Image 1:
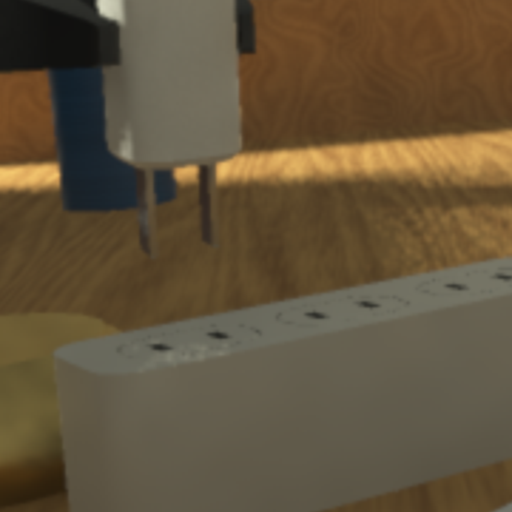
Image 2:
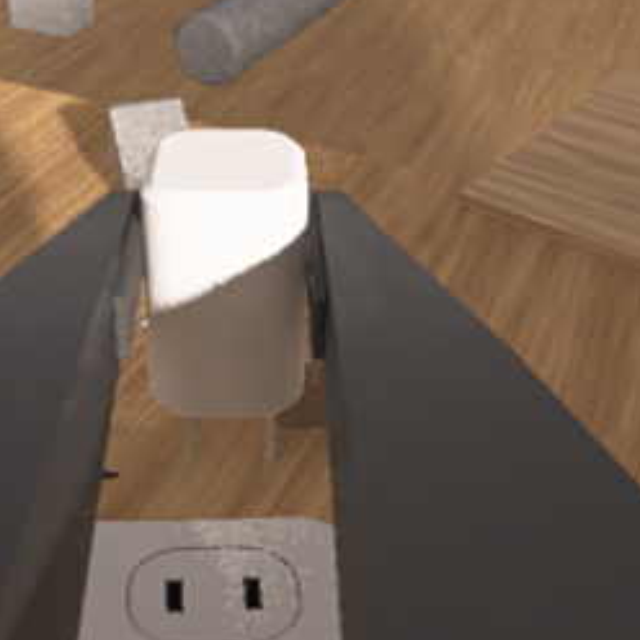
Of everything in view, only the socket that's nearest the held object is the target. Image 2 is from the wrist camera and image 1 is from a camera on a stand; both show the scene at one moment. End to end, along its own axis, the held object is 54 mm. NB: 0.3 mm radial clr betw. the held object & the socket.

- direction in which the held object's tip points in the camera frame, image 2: [0.00, 0.96, 0.29]
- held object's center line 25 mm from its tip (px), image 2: x=227, y=340
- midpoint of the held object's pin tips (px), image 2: x=229, y=474
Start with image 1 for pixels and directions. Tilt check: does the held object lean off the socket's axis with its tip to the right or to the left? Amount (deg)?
2 deg left
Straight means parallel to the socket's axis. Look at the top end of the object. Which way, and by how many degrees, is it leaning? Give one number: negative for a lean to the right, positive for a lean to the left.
-2°
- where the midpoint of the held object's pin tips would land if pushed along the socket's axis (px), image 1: x=190, y=349
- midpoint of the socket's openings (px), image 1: x=189, y=341
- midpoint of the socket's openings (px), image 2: x=213, y=594
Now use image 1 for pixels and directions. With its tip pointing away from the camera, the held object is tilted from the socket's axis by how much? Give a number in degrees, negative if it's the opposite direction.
+5
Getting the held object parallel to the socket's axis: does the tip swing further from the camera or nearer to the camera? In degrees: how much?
5 deg nearer
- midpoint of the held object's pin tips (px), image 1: x=180, y=249
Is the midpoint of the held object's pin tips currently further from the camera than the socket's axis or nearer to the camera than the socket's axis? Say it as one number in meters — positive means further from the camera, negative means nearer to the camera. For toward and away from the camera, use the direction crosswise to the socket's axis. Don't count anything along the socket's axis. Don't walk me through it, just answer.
-0.0080
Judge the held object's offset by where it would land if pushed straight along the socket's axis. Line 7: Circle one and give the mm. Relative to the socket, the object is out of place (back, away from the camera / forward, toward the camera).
Forward, toward the camera, 8.0 mm
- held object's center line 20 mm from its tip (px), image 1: x=174, y=151
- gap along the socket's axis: 0.0204 m
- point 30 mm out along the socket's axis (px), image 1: x=175, y=197
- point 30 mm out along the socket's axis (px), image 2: x=211, y=460
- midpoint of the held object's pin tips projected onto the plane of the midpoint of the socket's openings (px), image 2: x=229, y=562
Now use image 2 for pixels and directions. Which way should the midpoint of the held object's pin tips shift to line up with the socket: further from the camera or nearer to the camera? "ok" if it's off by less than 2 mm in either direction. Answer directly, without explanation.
nearer
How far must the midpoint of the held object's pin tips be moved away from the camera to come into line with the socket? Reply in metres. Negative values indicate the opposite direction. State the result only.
-0.0075
